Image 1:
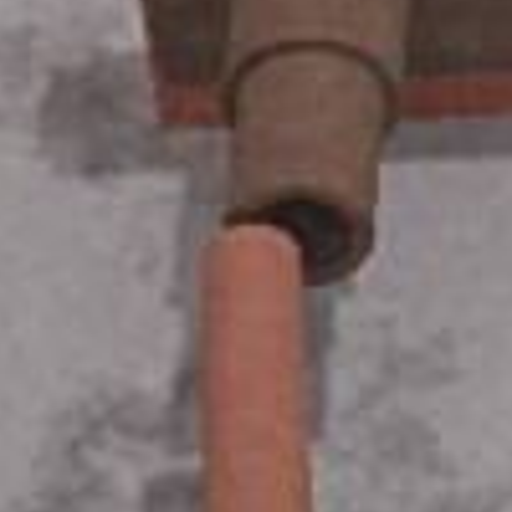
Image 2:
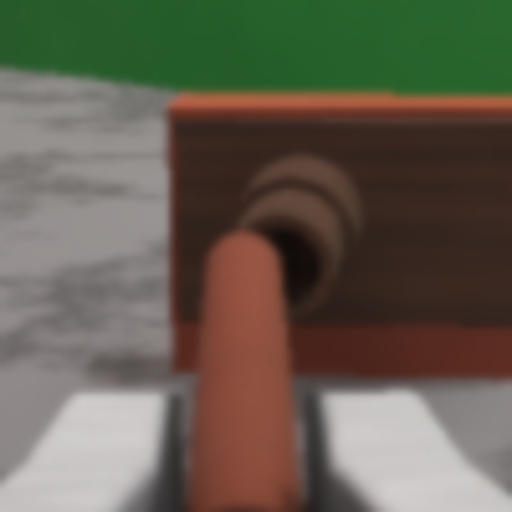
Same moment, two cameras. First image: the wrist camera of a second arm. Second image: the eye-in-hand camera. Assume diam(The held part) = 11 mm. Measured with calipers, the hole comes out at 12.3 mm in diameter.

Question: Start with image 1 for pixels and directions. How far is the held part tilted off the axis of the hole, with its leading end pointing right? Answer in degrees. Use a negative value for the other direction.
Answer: -5.9
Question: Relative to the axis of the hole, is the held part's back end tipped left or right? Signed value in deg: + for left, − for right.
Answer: -5.9
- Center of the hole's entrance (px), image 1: [298, 238]
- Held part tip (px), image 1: [249, 261]
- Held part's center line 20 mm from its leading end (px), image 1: [254, 398]
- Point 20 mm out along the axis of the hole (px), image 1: [285, 375]
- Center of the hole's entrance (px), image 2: [279, 268]
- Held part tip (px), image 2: [243, 269]
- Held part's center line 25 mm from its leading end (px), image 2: [243, 304]
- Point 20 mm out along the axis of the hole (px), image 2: [266, 296]
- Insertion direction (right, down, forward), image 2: [0.12, -0.26, 0.96]
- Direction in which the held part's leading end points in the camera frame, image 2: [0.02, -0.26, 0.97]
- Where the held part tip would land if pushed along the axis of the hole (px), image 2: [245, 265]
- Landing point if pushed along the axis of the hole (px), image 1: [252, 238]
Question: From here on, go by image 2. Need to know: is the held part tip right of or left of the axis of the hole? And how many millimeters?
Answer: 5 mm left
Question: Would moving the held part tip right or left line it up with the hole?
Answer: Right
